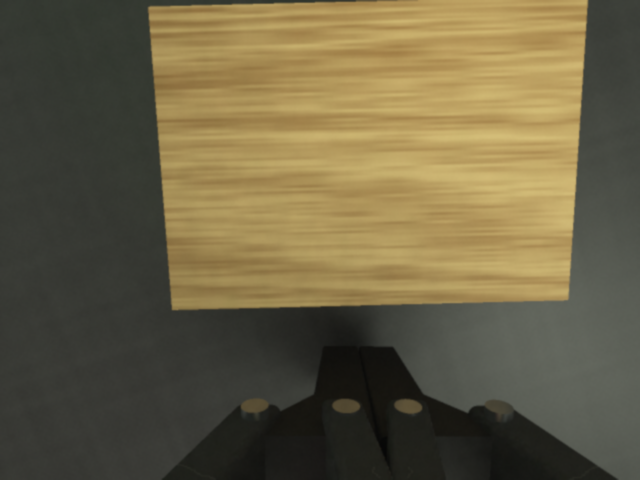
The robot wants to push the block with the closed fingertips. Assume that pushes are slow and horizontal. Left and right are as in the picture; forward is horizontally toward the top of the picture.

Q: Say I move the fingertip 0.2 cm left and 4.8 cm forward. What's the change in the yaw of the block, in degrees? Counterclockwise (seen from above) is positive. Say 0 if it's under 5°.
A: 0

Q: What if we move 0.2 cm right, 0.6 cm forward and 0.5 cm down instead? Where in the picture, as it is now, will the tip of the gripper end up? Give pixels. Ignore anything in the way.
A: [364, 346]

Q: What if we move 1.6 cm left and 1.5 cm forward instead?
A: [289, 318]
